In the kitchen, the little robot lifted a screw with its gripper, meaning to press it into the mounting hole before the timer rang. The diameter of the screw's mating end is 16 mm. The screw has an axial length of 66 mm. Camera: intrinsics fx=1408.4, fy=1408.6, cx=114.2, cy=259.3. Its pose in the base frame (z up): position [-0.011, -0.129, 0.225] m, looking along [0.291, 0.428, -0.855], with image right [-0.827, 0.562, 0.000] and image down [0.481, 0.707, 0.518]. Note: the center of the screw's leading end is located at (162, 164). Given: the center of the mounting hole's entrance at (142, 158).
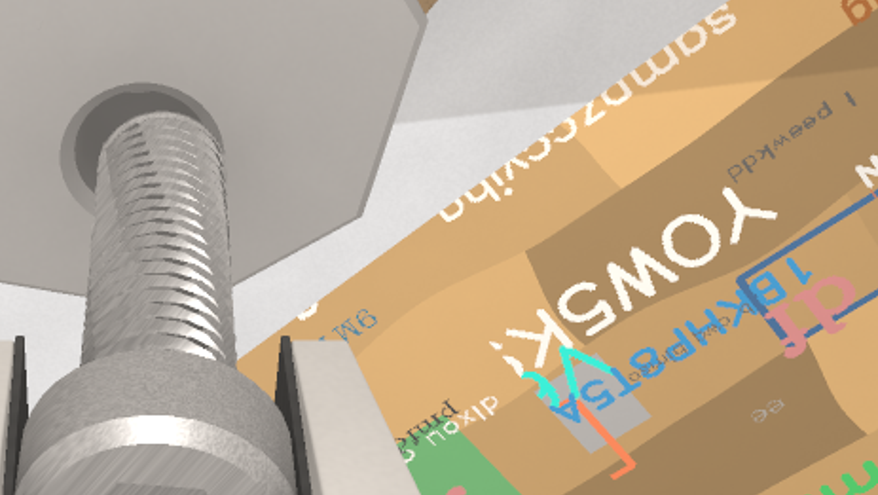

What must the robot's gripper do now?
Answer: Swing the screw's back end 2° right, pivoting on its tip. Shift the screw 2 mm left. Then slide it straight in.
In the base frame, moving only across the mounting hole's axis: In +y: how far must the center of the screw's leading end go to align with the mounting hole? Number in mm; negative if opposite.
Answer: -1
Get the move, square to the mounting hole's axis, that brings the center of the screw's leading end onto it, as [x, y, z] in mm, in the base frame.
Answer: [2.1, -1.3, 0.0]
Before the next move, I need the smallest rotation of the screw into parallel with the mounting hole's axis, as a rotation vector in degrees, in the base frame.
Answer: [0, -3, 0]
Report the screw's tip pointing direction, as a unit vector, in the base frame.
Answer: [-0.05, 0.00, -1.00]
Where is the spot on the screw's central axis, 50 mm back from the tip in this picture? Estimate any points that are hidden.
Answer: (157, 423)
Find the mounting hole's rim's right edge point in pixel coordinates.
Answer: (210, 154)
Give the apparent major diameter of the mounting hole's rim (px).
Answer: 136 px
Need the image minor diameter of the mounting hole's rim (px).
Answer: 121 px
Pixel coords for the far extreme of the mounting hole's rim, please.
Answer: (145, 217)
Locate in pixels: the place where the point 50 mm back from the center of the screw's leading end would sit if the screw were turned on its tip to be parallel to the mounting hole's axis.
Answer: (177, 410)
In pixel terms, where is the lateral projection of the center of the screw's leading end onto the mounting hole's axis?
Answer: (142, 165)
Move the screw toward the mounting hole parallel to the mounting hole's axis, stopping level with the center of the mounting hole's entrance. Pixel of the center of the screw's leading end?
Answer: (161, 157)
